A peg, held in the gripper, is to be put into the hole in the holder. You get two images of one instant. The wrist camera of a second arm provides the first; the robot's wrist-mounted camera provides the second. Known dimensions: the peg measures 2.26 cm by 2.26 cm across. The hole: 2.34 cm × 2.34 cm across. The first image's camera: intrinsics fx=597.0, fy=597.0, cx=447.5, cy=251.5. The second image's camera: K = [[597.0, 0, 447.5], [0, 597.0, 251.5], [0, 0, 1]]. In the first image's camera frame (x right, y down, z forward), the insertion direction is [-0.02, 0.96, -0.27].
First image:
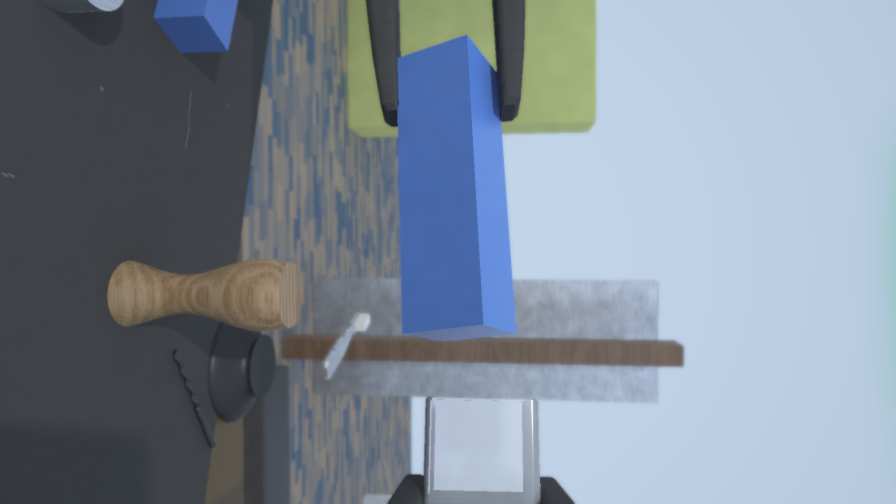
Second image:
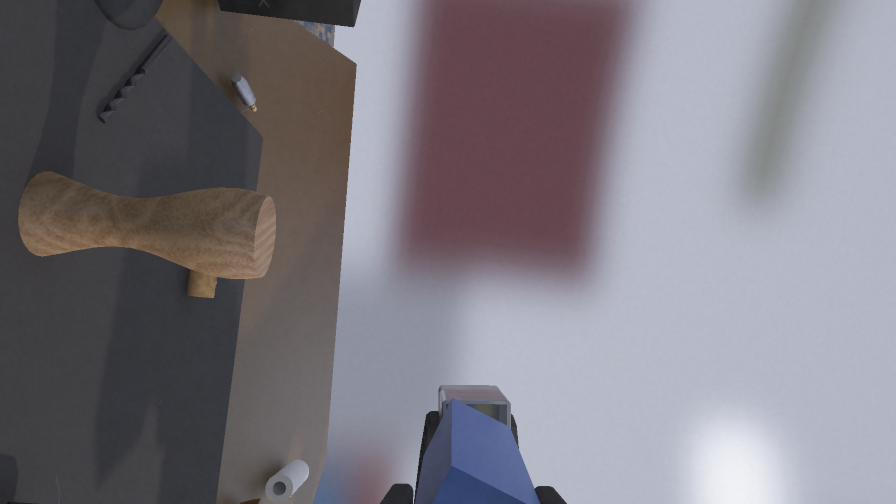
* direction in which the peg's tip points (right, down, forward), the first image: [0.04, 0.96, -0.26]
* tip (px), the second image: (466, 441)
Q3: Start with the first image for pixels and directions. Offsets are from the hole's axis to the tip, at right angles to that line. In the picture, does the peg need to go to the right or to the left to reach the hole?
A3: It needs to go to the right.
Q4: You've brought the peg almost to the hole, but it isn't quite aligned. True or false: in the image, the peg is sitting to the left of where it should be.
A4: True
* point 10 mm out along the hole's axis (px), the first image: (480, 359)
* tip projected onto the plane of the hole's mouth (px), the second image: (463, 430)
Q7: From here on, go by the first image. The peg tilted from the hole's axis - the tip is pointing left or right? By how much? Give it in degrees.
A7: right, 3.4°
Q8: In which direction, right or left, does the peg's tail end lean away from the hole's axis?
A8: left
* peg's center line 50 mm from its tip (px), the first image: (452, 158)
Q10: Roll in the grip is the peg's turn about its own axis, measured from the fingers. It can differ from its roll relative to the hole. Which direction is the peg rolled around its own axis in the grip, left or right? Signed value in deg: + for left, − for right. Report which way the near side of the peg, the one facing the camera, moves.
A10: 25.7
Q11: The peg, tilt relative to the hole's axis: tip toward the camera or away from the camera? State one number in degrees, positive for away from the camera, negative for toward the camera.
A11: 0.3
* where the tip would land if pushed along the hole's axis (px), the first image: (460, 399)
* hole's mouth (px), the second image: (476, 435)
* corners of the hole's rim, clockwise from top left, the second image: (445, 404), (507, 404), (506, 466), (445, 466)
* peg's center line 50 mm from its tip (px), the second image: (470, 489)
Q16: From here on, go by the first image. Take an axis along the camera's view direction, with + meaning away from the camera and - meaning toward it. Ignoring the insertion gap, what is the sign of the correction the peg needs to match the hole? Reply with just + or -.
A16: -
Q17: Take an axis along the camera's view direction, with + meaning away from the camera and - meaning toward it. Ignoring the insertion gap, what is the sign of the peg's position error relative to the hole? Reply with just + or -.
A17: +
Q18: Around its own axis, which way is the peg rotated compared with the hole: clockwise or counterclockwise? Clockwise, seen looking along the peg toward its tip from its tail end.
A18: clockwise
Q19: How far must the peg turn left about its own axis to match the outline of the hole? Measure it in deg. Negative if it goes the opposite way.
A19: -25.7
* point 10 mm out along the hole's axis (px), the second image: (478, 442)
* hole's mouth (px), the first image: (480, 399)
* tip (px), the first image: (461, 333)
